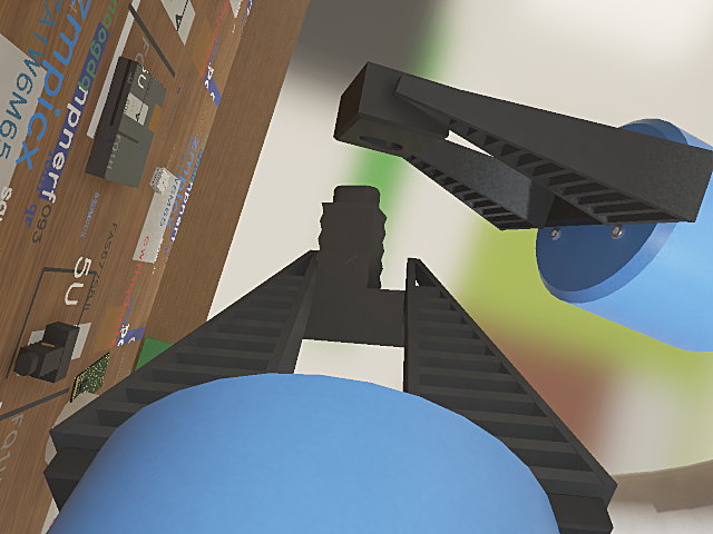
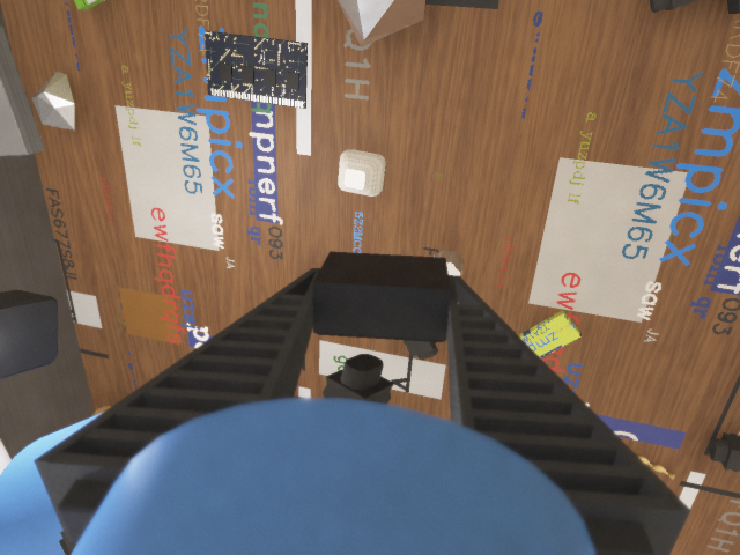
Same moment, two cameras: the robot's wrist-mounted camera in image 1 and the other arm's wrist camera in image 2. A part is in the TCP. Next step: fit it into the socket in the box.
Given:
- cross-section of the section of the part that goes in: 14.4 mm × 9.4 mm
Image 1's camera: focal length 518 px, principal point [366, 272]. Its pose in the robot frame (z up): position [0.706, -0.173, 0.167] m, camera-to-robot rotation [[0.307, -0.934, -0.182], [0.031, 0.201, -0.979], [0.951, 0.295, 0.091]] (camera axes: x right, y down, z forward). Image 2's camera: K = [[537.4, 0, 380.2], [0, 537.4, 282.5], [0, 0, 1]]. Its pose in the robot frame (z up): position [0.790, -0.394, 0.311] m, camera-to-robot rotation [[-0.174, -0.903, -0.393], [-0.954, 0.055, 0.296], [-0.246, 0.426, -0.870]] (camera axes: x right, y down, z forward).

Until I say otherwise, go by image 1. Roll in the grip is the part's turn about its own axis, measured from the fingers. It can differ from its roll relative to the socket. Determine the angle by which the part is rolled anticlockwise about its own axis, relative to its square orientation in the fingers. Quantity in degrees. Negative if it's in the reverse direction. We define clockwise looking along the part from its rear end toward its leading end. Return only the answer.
14

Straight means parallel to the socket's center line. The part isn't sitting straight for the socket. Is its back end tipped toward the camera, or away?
Toward

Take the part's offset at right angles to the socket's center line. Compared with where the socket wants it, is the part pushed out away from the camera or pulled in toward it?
Pulled in

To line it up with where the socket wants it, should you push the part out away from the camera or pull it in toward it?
Push out

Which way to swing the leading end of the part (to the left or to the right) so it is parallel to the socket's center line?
right

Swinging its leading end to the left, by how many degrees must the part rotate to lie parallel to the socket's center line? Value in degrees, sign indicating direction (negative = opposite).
-6

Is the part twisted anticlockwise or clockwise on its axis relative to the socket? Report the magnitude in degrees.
32 degrees anticlockwise

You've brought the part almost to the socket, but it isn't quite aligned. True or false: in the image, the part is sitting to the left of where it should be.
True

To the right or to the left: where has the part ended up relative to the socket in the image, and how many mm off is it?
To the left, 4.5 mm
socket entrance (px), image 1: [380, 143]
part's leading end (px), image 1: [357, 189]
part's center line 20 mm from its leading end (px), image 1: [351, 252]
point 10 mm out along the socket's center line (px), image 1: [374, 172]
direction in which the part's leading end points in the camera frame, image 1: [0.09, -0.99, 0.14]
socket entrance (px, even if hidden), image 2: [400, 320]
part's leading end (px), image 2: [364, 362]
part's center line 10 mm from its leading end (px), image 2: [358, 389]
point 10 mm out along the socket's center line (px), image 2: [398, 350]
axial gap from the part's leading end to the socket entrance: 18.6 mm
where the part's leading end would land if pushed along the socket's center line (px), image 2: [366, 309]
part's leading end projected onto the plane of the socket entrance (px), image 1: [368, 131]
